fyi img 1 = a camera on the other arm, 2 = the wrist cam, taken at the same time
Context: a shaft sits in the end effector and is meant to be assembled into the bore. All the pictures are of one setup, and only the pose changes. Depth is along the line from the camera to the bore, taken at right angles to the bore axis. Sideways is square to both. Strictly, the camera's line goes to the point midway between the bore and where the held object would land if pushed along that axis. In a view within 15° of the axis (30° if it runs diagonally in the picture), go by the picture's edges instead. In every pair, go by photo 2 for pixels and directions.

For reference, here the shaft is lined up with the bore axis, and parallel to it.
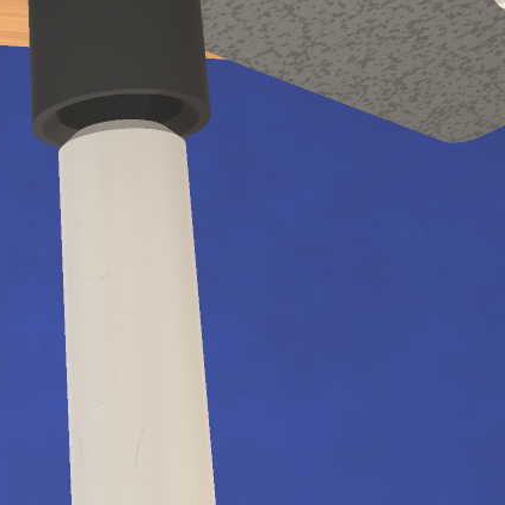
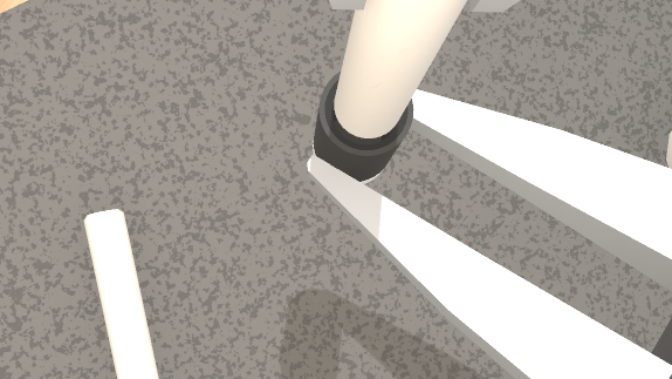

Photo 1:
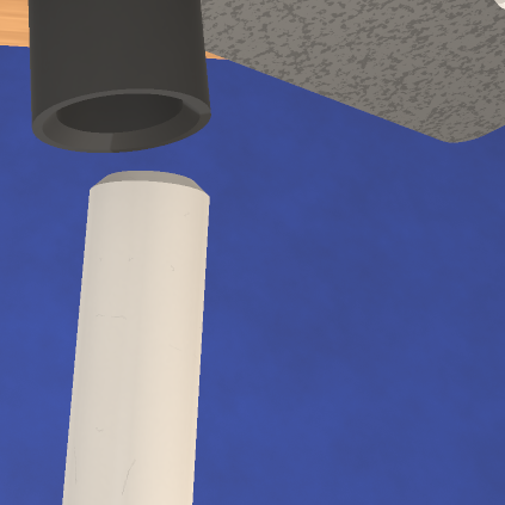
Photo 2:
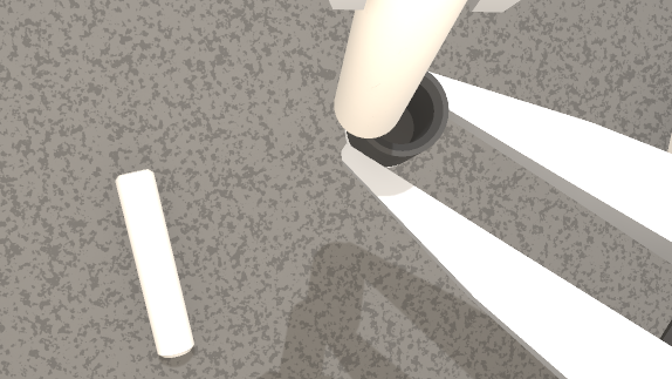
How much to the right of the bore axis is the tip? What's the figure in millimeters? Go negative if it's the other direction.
-10
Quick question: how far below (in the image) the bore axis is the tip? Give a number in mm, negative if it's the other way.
0
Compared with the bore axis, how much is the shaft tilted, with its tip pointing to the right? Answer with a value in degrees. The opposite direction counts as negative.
-1
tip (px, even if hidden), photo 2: [367, 107]
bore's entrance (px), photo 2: [402, 110]

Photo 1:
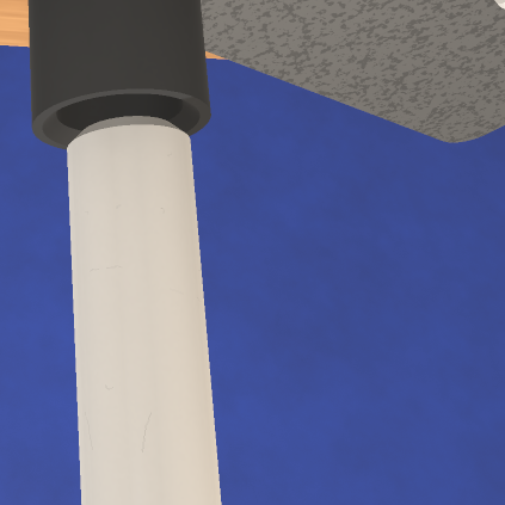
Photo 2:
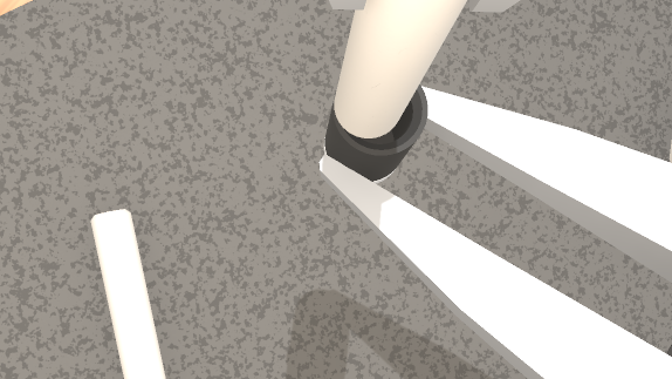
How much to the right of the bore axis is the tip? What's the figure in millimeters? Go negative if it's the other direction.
-3
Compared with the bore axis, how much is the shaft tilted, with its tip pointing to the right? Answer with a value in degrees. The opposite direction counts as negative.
0
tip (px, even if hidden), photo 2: [367, 107]
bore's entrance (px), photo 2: [380, 108]

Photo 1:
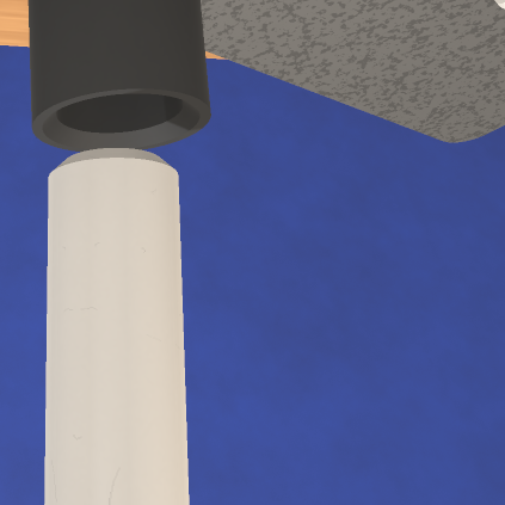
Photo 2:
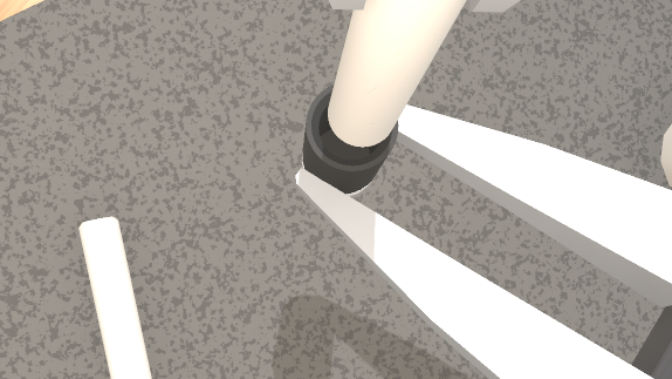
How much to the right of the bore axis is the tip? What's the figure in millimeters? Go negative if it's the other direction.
1
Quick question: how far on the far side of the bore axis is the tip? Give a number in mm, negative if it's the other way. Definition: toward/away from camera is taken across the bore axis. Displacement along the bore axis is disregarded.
1
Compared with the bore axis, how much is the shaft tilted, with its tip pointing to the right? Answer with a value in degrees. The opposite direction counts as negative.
0
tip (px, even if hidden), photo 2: [360, 116]
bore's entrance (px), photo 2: [352, 125]
